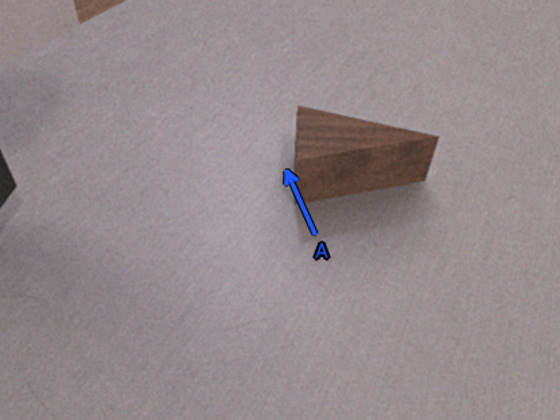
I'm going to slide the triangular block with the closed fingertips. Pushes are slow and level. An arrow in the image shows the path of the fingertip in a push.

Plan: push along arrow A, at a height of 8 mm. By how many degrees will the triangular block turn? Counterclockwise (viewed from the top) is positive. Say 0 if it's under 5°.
-37
